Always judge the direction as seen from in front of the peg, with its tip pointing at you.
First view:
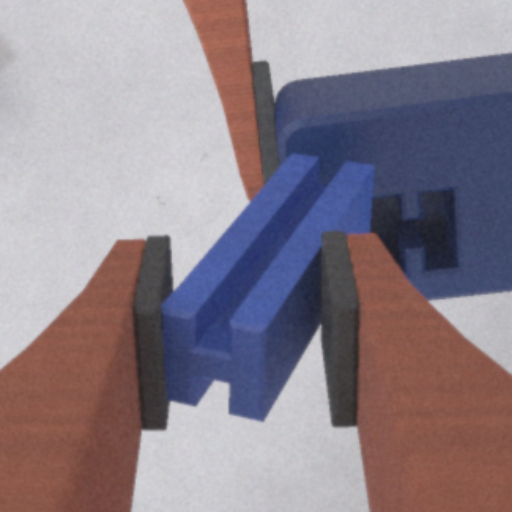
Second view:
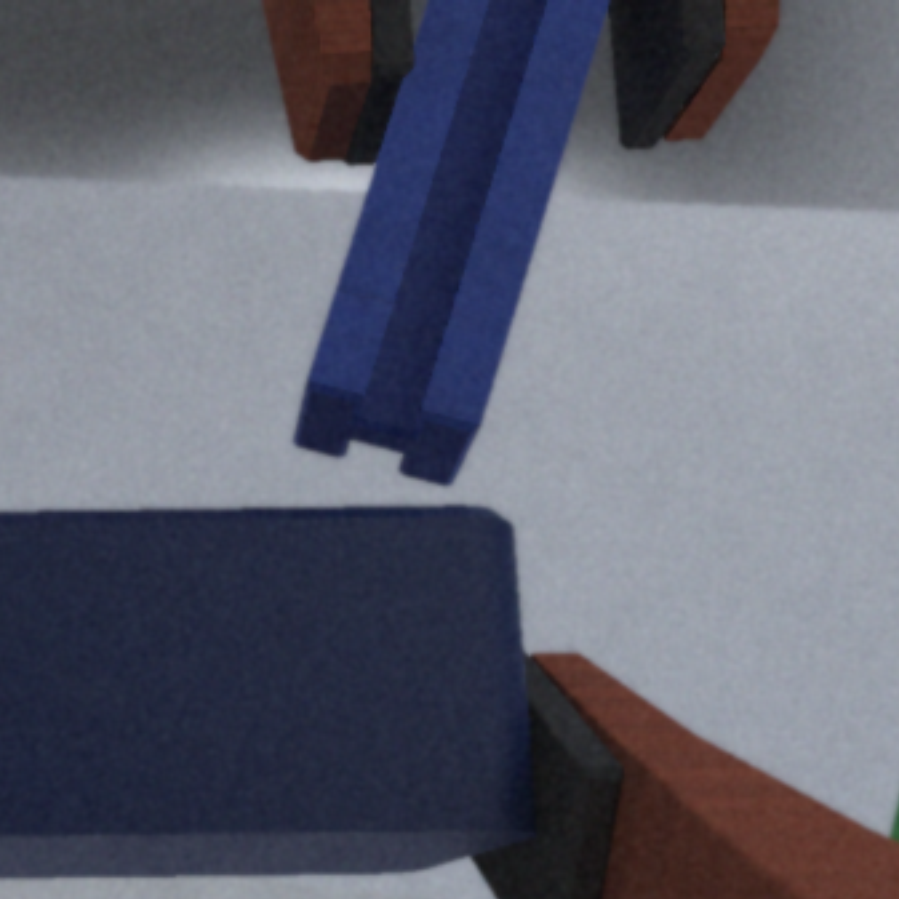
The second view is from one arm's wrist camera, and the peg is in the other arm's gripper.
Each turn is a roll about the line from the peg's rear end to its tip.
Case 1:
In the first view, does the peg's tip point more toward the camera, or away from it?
Away

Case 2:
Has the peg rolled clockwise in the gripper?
No

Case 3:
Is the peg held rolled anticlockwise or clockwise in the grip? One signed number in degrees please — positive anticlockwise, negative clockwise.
2
